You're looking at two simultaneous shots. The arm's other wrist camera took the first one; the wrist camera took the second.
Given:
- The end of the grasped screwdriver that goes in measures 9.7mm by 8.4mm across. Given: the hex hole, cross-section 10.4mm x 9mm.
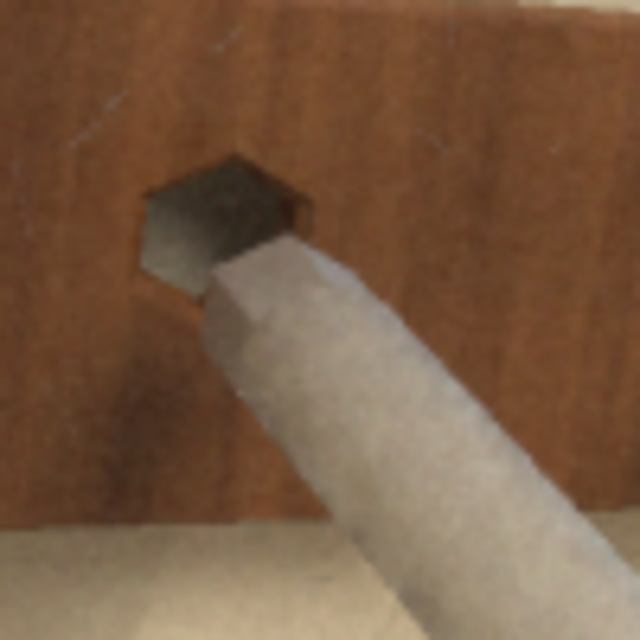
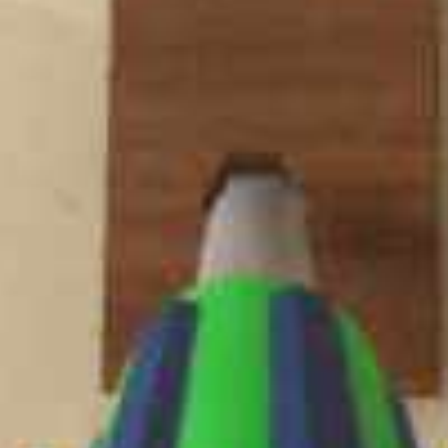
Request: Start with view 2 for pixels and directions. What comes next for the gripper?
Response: It's lined up and straight, so slide it straight in.

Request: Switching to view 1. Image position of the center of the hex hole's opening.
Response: (223, 244)

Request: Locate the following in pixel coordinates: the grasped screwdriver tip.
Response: (274, 304)

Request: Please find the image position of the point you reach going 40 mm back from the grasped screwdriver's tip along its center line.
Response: (506, 577)

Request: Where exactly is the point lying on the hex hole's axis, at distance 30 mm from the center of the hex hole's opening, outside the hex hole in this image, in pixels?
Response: (377, 423)

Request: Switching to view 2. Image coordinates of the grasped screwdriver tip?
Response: (257, 218)

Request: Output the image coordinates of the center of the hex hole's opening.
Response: (257, 204)

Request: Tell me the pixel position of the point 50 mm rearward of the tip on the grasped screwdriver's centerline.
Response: (254, 308)

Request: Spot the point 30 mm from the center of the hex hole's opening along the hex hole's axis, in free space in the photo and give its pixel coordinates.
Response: (256, 245)

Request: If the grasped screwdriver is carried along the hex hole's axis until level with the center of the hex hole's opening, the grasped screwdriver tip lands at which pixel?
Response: (257, 204)

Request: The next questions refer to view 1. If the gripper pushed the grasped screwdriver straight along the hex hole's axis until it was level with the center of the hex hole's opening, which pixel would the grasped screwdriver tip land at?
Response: (222, 244)

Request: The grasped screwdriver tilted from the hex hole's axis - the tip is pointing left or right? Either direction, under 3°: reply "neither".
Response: neither
